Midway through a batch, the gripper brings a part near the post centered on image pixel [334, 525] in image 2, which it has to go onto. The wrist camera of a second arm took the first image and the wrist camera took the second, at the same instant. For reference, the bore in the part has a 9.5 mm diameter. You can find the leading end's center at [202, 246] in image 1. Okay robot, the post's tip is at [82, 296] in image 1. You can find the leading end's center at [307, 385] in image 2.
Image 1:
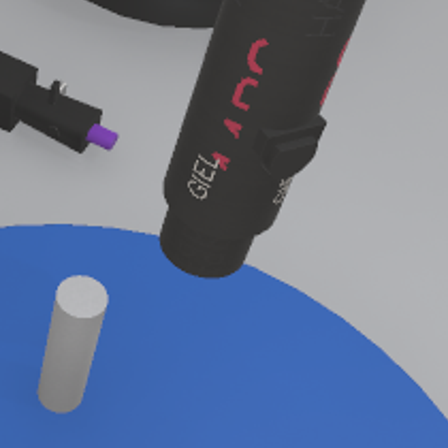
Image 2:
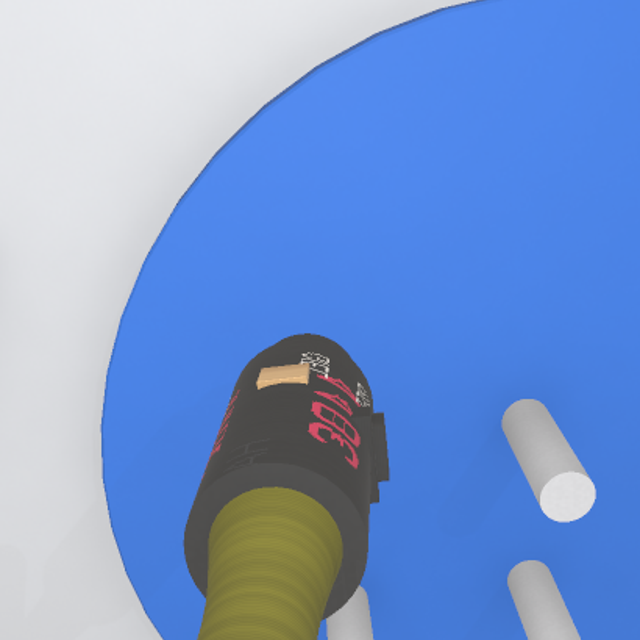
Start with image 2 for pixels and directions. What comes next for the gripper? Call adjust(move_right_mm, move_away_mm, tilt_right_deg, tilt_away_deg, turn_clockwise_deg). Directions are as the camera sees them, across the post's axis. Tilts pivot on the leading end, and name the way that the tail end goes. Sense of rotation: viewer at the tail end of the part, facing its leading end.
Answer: adjust(2.5, 24.4, 4, 4, 0)
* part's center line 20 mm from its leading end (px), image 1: [233, 161]
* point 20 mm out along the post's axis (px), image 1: [99, 220]
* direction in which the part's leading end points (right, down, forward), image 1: [-0.13, 0.60, 0.79]
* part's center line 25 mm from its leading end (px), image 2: [296, 441]
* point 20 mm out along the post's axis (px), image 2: [340, 590]
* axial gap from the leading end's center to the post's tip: 0.09 cm
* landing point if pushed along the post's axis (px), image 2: [306, 383]
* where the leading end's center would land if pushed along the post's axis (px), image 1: [201, 249]
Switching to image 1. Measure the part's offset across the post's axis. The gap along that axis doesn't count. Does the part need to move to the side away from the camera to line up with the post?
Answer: No
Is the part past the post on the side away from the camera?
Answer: Yes
